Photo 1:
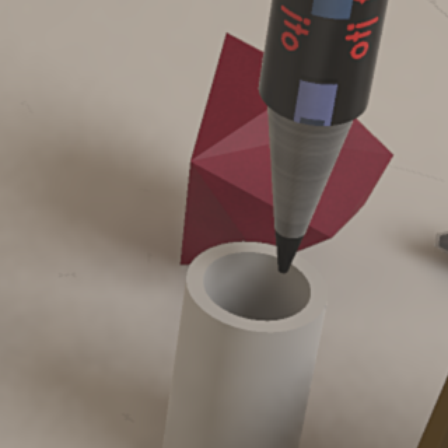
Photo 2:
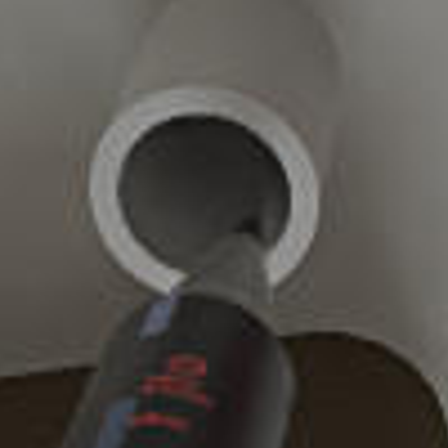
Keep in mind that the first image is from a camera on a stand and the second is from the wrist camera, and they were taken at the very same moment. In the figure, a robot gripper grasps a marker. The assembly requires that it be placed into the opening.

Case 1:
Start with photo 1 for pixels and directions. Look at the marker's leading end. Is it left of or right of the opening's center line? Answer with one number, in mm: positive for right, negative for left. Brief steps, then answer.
Leading end at (283, 270), opening at (256, 285)
Gap along the axis ≈ 1.2 mm
Pushed straight in, it lands at (282, 275)
Its miss has a component of 23.1 px right
Scale that way ≈ 6.49 px/mm
Offset = 23.1 / 6.49 = 3.6 mm
=> 3.6

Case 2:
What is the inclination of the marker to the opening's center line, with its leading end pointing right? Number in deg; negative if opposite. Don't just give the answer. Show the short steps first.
Leading end at (283, 270)
30 mm back along its center line: (309, 116)
If it were straight, that would be at (310, 111)
The difference has a component of 0.7 px left
At about 6.88 px/mm, that's 0.7 / 6.88 = 0.1 mm
Its tail end leans asin(0.1 / 30) = 0° that way
=> 0

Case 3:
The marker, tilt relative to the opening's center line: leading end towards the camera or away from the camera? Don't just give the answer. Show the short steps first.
If it were straight, the marker would be seen about 52° from end-on
It's seen about 50° from end-on
Its tail end leans 52 - 50 = 2° towards the camera, so its leading end points away from the camera
=> Away

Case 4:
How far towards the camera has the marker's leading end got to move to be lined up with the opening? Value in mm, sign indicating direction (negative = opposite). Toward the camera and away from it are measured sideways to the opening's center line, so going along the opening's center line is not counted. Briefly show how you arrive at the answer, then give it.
Photo 1: leading end at (283, 270), opening at (256, 285)
Photo 2: leading end at (252, 221), opening at (204, 197)
Let g be the gap along the axis, d the offset away from photo 1's camera, and s the offset to the right in photo 1
s ≈ 3.6 mm
In photo 1 it looks 3.1 mm out along the axis: 0.78 g + 0.62 d = 3.1
In photo 2 it looks 0.7 mm out along the axis: 0.38 g - 0.62 d + 0.69 s = 0.7
Solving: g = 1.1 mm, d = 3.6 mm
=> 3.6

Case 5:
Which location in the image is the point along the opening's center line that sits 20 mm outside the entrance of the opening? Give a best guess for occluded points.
(274, 182)

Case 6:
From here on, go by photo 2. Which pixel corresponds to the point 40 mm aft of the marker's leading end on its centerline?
(186, 414)

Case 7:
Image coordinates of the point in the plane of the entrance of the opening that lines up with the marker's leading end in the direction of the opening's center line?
(253, 216)

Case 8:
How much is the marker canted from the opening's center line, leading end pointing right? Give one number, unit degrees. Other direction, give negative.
2

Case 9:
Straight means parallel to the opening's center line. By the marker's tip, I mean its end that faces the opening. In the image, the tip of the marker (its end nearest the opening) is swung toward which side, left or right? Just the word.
right
